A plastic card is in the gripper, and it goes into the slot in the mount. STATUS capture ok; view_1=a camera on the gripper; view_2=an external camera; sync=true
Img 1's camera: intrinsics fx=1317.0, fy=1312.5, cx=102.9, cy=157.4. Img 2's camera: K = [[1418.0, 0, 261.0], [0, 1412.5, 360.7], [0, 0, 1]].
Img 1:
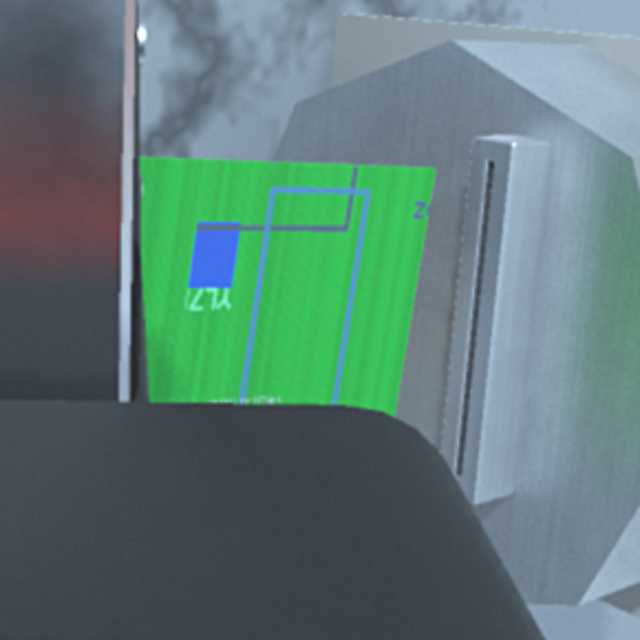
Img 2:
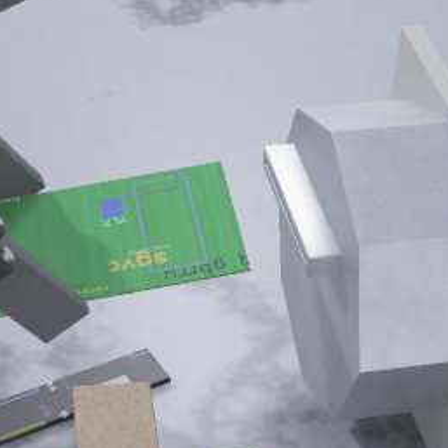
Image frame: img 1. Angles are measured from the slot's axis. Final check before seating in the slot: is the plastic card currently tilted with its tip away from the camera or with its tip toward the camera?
It is tilted with its tip 6.7° toward the camera.
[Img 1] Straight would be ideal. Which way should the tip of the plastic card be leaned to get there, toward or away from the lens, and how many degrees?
Away from the lens, 6.7°
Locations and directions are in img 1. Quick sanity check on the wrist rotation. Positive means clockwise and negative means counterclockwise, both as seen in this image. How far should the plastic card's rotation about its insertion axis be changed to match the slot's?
-3.0°
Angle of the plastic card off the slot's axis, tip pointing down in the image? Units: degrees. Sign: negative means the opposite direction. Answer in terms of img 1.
5.3
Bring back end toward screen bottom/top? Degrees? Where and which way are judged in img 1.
Toward screen bottom, 5.3°
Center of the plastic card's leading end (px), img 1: (407, 333)
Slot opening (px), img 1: (473, 321)
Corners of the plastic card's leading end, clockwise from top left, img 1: (431, 176), (435, 177), (384, 485), (380, 483)
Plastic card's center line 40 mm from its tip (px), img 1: (194, 342)
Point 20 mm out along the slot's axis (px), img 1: (392, 335)
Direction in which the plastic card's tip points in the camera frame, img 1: [0.88, 0.03, 0.47]
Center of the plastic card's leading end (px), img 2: (235, 213)
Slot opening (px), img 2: (284, 209)
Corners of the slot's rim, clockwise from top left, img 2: (266, 161), (304, 257), (304, 260), (265, 164)
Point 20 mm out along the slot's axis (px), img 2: (224, 215)
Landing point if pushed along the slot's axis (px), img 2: (284, 209)
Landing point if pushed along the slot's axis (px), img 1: (474, 322)
